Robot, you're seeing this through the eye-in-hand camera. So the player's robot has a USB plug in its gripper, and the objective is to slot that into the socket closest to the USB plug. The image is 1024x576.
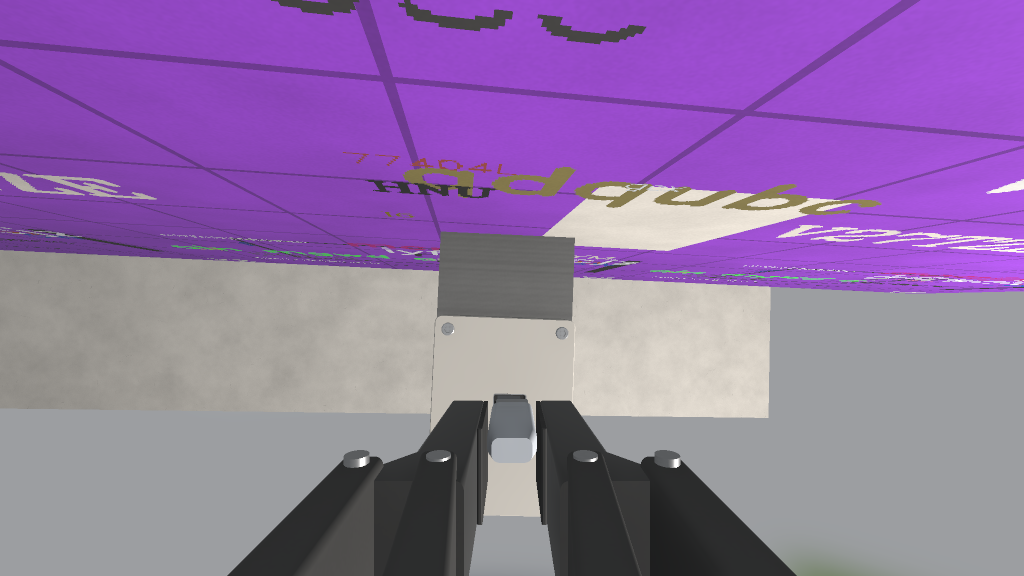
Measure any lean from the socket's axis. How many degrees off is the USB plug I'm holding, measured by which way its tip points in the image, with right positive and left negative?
2°
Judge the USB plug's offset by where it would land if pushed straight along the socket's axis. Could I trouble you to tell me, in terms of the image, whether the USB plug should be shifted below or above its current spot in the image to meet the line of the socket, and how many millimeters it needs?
Below, 0.7 mm
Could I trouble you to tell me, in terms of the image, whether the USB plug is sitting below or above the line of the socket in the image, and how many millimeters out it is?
Above, 0.7 mm
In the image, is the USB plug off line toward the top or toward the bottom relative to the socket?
Toward the top
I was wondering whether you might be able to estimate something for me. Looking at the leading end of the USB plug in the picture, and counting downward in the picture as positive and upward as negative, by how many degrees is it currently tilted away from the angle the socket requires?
-2°
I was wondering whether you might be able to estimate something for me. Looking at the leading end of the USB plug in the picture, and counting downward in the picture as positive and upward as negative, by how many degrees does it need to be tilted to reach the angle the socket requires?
+2°
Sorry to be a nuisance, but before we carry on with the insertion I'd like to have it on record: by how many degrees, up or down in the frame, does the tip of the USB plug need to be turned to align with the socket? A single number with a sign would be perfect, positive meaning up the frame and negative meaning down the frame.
-2°
